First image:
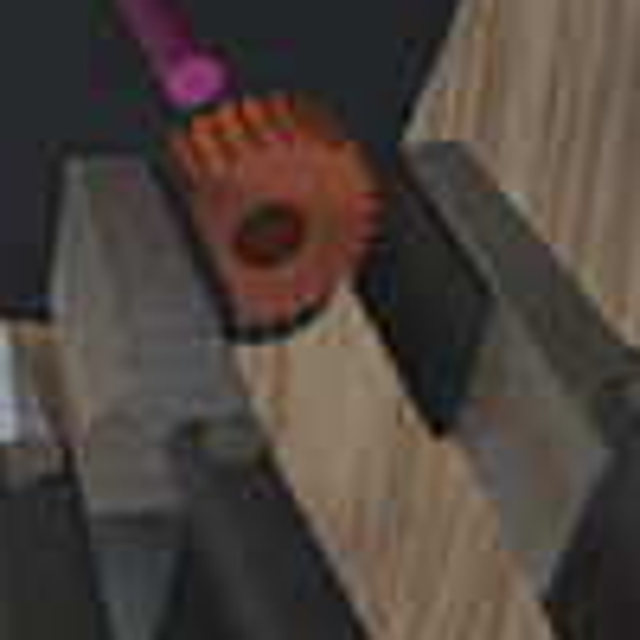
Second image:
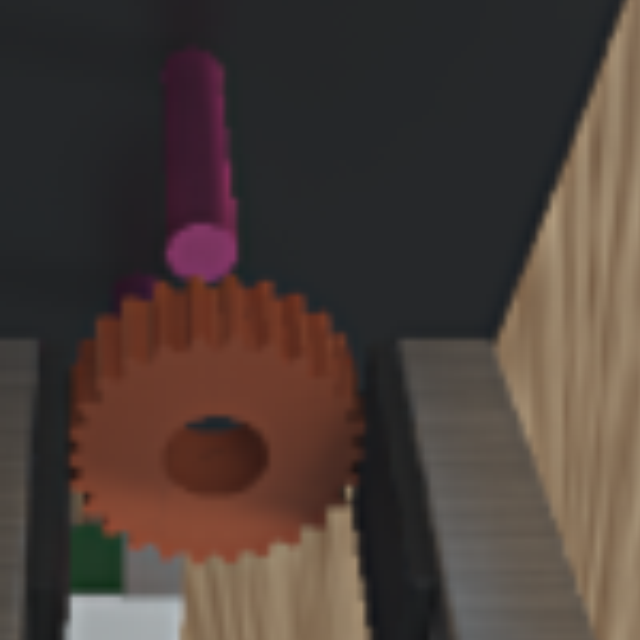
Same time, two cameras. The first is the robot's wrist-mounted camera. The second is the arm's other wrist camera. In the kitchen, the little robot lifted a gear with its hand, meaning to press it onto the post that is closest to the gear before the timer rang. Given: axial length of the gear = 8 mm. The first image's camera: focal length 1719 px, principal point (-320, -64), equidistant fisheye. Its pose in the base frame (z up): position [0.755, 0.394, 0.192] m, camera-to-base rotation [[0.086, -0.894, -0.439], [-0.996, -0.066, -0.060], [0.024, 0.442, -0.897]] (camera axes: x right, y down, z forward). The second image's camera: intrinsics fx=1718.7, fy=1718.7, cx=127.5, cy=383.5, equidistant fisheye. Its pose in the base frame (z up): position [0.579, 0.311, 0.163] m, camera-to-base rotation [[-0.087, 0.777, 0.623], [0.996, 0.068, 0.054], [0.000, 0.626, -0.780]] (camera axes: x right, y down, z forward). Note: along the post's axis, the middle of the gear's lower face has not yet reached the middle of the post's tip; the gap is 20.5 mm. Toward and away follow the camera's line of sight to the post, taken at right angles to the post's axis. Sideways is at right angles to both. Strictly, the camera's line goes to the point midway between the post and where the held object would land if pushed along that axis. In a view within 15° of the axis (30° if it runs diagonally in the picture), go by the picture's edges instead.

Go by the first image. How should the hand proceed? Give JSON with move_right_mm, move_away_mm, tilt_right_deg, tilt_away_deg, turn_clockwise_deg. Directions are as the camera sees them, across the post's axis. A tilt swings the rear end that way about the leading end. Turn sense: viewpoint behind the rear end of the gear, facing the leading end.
{"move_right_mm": 0.4, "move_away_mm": -0.4, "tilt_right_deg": 0, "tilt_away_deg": 0, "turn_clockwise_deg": 0}
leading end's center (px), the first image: (247, 191)
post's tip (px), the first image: (194, 81)
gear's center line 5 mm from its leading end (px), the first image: (262, 219)
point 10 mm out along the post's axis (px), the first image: (220, 130)
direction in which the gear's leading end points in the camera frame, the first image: [-0.02, -0.44, 0.90]
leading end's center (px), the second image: (212, 393)
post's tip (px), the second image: (202, 253)
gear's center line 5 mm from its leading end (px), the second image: (214, 434)
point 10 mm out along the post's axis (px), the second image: (206, 320)
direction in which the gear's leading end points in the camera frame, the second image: [0.00, -0.63, 0.78]
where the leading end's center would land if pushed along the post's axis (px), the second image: (203, 247)
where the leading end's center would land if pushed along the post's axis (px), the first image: (192, 86)
